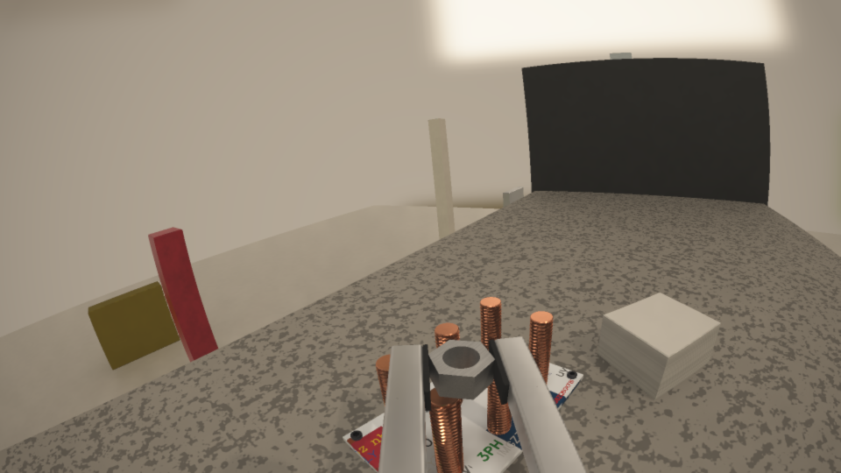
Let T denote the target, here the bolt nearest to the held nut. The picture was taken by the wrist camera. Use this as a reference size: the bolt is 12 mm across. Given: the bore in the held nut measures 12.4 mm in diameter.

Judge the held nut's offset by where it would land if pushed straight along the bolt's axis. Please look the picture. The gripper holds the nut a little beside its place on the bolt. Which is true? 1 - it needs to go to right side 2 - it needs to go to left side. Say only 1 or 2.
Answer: 2

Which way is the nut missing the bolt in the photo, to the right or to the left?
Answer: It's missing it to the right.

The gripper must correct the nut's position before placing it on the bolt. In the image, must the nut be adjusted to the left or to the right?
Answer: To the left

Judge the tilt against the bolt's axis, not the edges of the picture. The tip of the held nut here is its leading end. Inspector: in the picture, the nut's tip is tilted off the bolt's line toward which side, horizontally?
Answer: Left

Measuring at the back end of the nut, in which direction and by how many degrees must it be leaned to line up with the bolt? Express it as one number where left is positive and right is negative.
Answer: +3°

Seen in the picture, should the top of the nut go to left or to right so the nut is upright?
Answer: left
